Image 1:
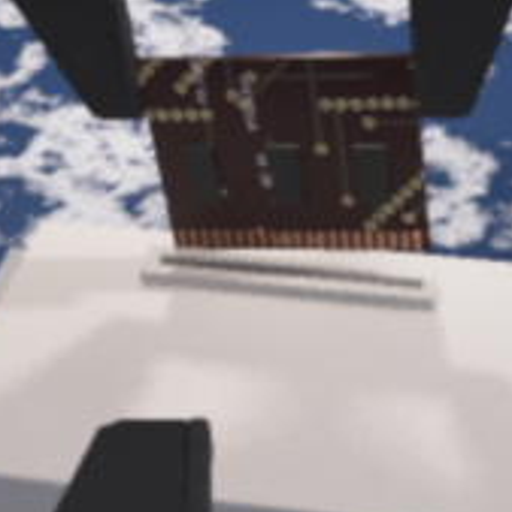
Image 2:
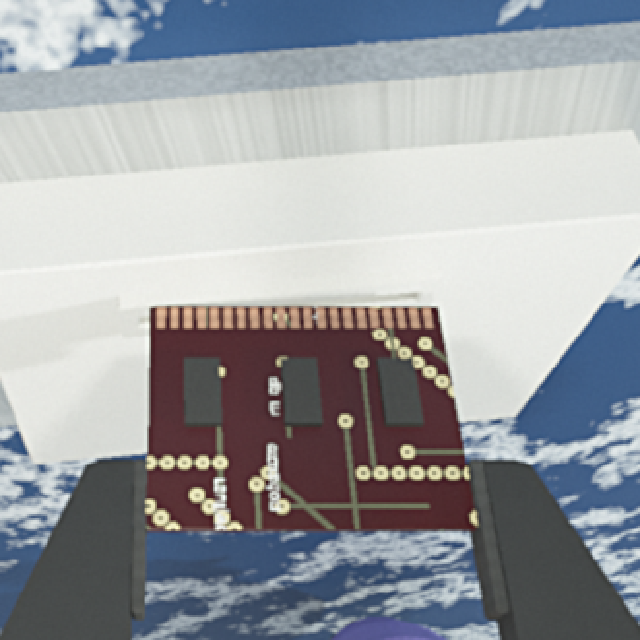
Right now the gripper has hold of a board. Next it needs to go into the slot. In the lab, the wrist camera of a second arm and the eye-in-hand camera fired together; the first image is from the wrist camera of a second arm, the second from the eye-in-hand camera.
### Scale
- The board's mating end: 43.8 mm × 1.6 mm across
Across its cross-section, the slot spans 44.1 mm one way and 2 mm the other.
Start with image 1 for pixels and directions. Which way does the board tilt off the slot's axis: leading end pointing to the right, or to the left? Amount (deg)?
right, 6°
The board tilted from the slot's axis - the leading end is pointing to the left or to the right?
right
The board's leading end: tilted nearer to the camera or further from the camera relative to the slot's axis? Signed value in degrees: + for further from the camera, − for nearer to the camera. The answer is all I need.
-1
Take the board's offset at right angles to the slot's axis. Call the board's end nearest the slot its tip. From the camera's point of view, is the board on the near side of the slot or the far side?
The far side.
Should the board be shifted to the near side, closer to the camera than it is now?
Yes
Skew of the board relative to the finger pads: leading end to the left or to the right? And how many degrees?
0°
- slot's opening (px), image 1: [289, 270]
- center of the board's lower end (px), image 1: [301, 248]
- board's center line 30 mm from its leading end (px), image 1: [277, 90]
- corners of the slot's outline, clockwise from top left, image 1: [163, 255], [422, 279], [420, 286], [160, 262]
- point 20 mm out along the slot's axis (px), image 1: [286, 170]
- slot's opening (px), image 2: [279, 309]
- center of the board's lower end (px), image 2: [293, 308]
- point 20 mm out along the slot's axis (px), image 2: [301, 421]
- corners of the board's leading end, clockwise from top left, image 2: [151, 305], [436, 305], [433, 311], [152, 311]
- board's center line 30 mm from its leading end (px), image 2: [308, 489]
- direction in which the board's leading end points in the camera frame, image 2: [0.00, -0.89, 0.45]
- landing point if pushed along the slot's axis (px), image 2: [291, 296]
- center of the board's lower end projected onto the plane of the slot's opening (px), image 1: [301, 259]
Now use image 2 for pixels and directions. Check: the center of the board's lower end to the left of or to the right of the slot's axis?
right
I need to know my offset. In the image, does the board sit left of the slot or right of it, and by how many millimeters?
Right of it, 2.1 mm
